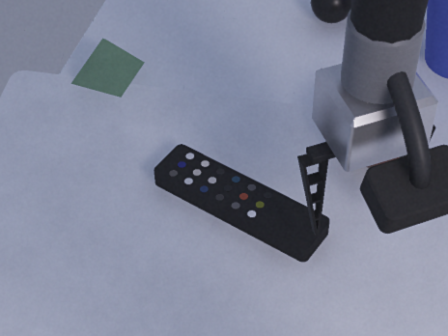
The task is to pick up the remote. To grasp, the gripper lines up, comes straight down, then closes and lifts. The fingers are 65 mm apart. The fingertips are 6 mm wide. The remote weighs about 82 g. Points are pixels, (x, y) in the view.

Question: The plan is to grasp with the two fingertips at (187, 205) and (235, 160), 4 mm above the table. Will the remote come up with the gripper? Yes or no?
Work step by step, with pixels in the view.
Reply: Way in: clear.
The fingers overlap it by 12 mm from their tips.
Width at the pads: 40 mm
Once gripped, the pads press on it head-on.
Weight: about 82 g
Center of mass: (239, 200), 34 mm horizontally from the middle of where it's gripped
The pads can hold that.
Answer: Yes
